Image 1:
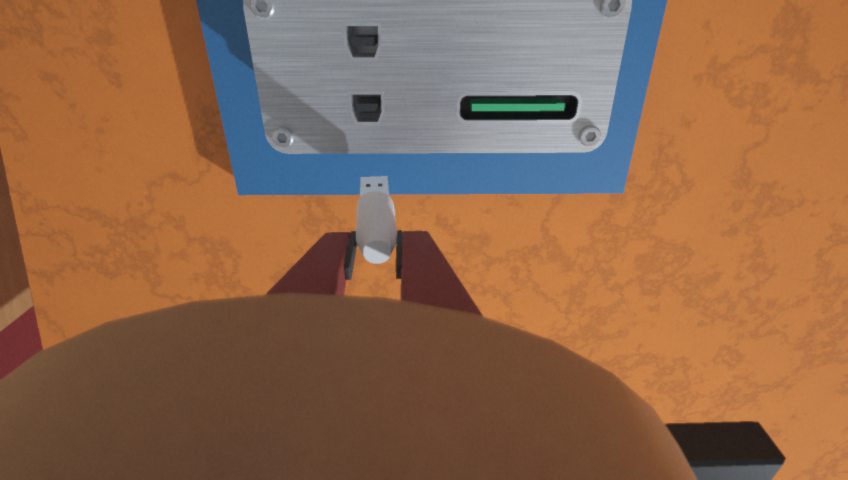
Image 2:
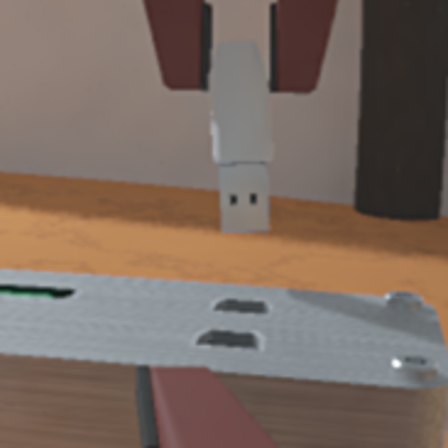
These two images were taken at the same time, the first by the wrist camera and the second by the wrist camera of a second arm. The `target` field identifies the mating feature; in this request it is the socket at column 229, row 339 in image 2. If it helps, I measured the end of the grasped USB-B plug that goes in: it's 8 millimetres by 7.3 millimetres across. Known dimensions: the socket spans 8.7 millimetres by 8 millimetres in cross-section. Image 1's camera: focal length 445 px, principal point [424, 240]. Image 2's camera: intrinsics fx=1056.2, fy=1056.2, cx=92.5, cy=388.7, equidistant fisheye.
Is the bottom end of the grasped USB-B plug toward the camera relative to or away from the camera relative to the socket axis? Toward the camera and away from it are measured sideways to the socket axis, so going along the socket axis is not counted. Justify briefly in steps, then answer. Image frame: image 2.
Tip at [247, 230], socket at [229, 339]
Gap along the axis ≈ 7.9 mm
Pushed straight in, it lands at [245, 274]
Its miss has a component of 64.5 px away from the camera
Scale that way ≈ 1.62 px/mm
Offset = 64.5 / 1.62 = 39.8 mm
Answer: away

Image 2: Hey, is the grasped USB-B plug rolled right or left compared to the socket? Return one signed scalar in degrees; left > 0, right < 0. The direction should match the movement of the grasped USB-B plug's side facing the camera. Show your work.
Across its tip, its midline runs from [224, 231] to [269, 230]
Matched to the socket, that would run from [224, 231] to [269, 230]
So it's rolled about 0°
Answer: 0

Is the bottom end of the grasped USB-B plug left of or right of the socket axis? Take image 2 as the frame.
right

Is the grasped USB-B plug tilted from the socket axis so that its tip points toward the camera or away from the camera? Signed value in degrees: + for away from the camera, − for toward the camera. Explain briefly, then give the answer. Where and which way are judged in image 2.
If it were straight, the grasped USB-B plug would be seen about 79° from end-on
It's seen about 86° from end-on
Its tail end leans 86 - 79 = 7° away from the camera, so its tip points toward the camera
Answer: -7

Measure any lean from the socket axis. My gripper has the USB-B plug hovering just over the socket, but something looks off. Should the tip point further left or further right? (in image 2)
Further left.

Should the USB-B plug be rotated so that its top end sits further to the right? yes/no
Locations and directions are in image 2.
yes

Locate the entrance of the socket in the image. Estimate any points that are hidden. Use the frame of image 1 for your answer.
[362, 41]

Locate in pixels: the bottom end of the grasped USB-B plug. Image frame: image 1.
[374, 187]

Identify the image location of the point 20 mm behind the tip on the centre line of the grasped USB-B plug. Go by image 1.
[376, 222]

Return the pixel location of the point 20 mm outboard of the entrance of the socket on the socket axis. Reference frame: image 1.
[353, 48]

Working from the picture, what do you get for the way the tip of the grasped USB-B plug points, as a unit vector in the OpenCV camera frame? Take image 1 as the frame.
[-0.11, -0.57, 0.81]

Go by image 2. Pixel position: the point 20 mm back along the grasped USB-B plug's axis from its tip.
[241, 117]

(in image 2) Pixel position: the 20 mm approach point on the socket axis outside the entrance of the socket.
[235, 199]

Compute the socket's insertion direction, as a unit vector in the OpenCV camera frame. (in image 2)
[-0.01, 0.94, 0.34]

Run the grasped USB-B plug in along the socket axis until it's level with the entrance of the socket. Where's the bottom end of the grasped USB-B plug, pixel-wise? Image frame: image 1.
[376, 177]

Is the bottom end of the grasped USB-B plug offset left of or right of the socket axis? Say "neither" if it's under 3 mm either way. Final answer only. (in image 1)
neither
